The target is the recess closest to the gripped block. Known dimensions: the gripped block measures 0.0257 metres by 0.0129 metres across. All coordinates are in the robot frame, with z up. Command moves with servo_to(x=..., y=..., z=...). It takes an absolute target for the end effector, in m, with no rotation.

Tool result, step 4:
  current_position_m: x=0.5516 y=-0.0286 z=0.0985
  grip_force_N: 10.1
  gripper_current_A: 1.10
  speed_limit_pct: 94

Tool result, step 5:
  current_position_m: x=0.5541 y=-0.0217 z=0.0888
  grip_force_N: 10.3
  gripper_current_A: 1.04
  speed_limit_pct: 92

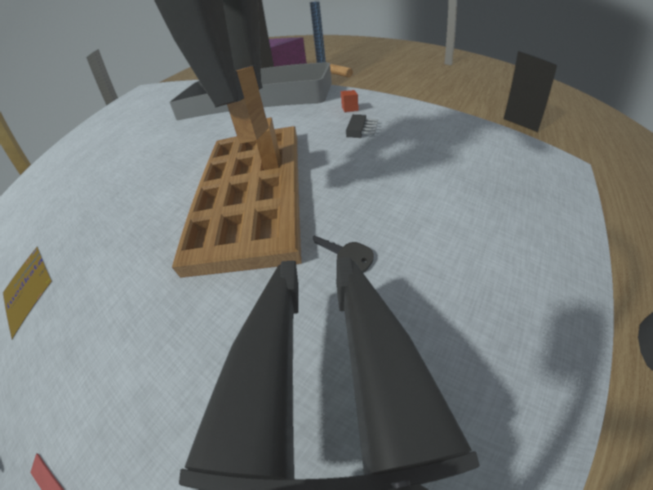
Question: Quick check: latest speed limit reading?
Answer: 92%
